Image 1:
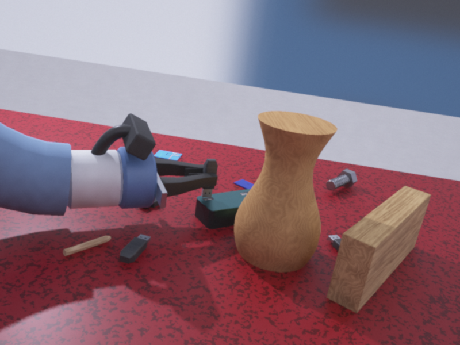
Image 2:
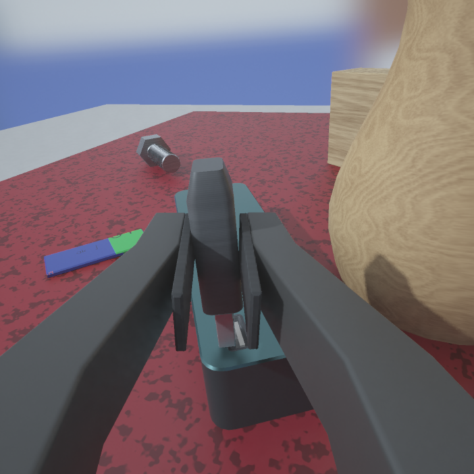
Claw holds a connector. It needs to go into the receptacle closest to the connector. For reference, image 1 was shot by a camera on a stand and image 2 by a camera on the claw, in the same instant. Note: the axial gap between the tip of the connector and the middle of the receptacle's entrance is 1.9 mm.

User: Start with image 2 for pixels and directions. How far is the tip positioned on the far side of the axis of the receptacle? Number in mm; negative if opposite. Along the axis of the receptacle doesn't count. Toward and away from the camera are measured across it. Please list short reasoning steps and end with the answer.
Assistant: Image 2: tip at (226, 331), receptacle at (235, 331)
Image 1: tip at (206, 196), receptacle at (208, 198)
Let g be the gap along the axis, d the offset away from image 2's camera, and s the offset to the right in image 2
s ≈ -2.4 mm
In image 2 it looks 0.2 mm out along the axis: 0.73 g + 0.68 d + 0.01 s = 0.2
In image 1 it looks -2.6 mm across the axis (right is positive): 0.91 d + 0.42 s = -2.6
Solving: g = 1.9 mm, d = -1.7 mm
Answer: -1.7

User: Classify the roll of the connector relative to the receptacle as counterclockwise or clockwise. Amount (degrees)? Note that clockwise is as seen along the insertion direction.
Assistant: clockwise, 9 degrees

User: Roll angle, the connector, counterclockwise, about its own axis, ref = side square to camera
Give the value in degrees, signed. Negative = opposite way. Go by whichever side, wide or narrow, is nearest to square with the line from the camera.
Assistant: -3

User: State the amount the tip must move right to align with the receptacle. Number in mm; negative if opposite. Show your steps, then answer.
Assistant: Tip at (226, 331), receptacle at (235, 331)
Gap along the axis ≈ 1.9 mm
Pushed straight in, it lands at (227, 336)
Its miss has a component of 8.6 px left
Scale that way ≈ 3.55 px/mm
Offset = 8.6 / 3.55 = 2.4 mm
Answer: 2.4

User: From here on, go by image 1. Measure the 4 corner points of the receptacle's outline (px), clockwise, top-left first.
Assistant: (202, 198), (211, 197), (213, 198), (204, 200)

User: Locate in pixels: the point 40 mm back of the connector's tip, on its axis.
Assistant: (210, 165)

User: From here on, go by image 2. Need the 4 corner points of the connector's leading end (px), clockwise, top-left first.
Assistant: (218, 318), (233, 316), (235, 346), (218, 348)

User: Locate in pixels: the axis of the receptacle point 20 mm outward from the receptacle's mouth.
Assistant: (229, 273)

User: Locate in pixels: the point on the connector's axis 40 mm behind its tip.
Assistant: (211, 197)

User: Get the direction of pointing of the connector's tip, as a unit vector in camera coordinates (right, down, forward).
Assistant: [0.07, 0.89, 0.45]

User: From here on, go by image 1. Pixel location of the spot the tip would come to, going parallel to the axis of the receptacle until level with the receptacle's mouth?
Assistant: (206, 197)
